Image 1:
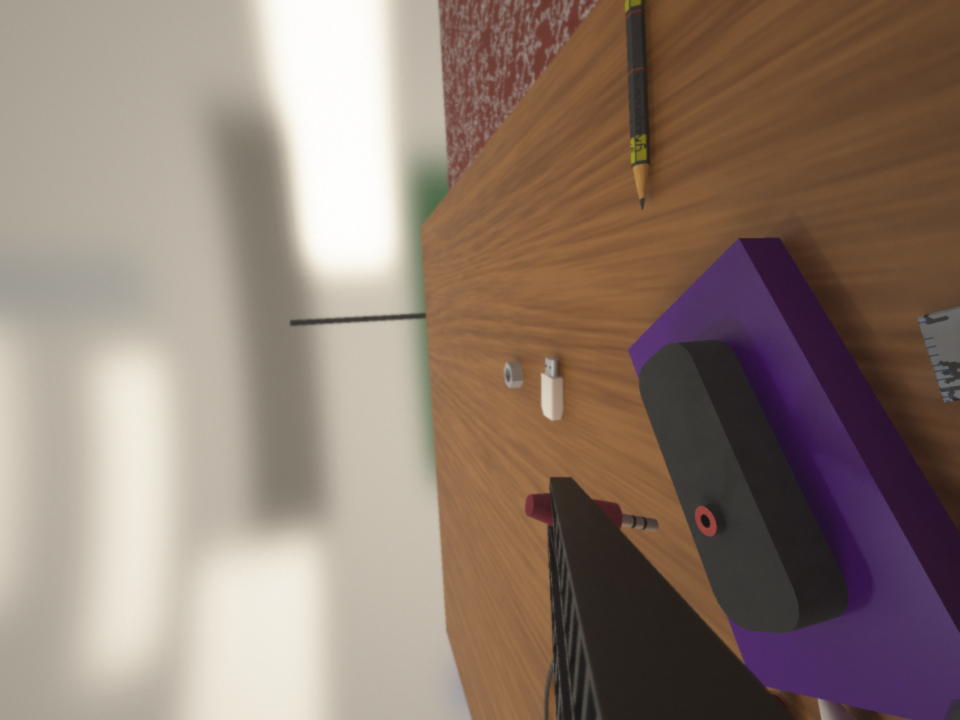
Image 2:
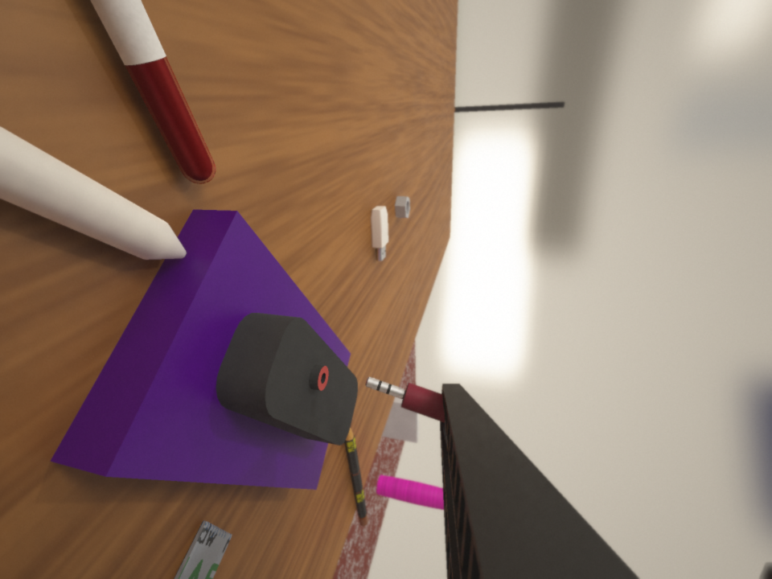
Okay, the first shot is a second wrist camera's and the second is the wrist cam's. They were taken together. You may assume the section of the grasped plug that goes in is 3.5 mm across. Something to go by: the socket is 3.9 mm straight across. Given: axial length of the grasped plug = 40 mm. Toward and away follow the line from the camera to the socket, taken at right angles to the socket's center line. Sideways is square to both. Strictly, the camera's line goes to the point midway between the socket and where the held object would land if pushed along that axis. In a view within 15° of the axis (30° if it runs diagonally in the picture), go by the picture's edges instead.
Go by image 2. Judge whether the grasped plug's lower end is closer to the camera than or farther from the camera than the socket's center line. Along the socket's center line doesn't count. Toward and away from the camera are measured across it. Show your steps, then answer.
Image 2: tip at [366, 381], socket at [323, 378]
Image 1: tip at [655, 525], socket at [705, 521]
Let g be the gap along the axis, d the offset away from image 2's camera, and s the offset downward in image 2
s ≈ -1.2 mm
In image 2 it looks 14.8 mm out along the axis: 0.92 g + 0.39 d = 14.8
In image 1 it looks -1.6 mm across the axis (down is positive): -0.97 d - 0.24 s = -1.6
Solving: g = 15.3 mm, d = 1.9 mm
Final answer: Farther
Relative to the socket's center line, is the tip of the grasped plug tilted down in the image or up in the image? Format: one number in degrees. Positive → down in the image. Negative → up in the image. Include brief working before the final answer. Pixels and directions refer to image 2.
Tip at [366, 381]
20 mm back along its center line: [421, 400]
If it were straight, that would be at [423, 389]
The difference has a component of 11.0 px down in the image
At about 3.07 px/mm, that's 11.0 / 3.07 = 3.6 mm
Its rear end leans asin(3.6 / 20) = 10° that way, so its tip points up in the image
Final answer: -10
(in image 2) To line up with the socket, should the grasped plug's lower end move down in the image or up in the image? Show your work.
Tip at [366, 381], socket at [323, 378]
Gap along the axis ≈ 15.2 mm
Pushed straight in, it lands at [326, 375]
Its miss has a component of 3.6 px up in the image
Scale that way ≈ 2.92 px/mm
Offset = 3.6 / 2.92 = 1.2 mm
Final answer: Down
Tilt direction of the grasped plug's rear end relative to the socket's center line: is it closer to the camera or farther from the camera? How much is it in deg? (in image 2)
14 degrees farther
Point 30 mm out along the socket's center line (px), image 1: [615, 539]
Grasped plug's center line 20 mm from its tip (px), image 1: [594, 515]
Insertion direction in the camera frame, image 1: [0.96, -0.08, 0.26]
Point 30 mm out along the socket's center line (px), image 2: [406, 391]
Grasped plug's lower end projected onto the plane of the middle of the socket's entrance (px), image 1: [699, 516]
